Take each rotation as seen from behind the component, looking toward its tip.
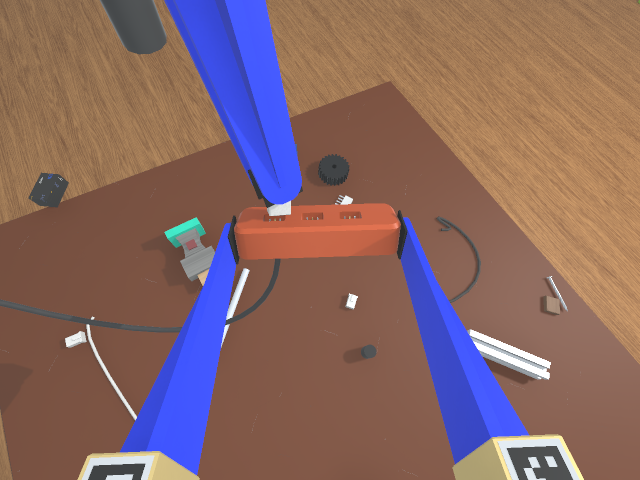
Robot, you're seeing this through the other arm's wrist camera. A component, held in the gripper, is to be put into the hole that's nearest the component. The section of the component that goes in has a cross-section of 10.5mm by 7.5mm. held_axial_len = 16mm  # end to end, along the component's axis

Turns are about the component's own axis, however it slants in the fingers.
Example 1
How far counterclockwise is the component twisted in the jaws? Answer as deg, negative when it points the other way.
-11
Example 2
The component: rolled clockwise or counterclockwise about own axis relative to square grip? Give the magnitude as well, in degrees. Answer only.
Clockwise, 11°
